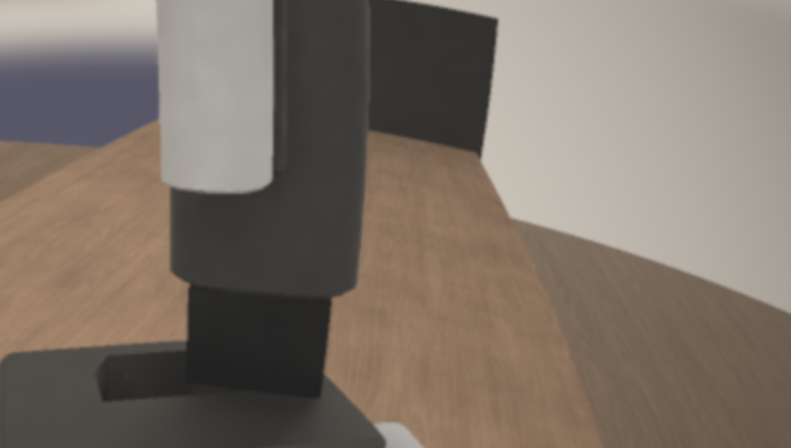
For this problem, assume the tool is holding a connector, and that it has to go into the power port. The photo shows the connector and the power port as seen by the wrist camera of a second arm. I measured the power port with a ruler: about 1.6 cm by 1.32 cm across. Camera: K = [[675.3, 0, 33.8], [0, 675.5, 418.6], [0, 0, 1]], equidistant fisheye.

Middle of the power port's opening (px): [161, 373]
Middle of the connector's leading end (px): [257, 368]
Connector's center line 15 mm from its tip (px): [265, 249]
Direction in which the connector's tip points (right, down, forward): [0.07, 0.88, 0.48]
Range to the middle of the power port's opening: 8.2 cm
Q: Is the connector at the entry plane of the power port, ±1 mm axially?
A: Yes
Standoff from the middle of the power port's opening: 0 mm
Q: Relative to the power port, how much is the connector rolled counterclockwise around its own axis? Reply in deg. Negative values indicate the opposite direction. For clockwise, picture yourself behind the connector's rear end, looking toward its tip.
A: -24
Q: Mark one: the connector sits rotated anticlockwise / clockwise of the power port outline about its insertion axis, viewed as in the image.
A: clockwise
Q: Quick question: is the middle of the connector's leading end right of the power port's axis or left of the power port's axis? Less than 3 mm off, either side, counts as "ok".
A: Right
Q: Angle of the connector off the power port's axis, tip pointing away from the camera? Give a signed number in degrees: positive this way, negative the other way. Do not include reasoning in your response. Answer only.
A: +1
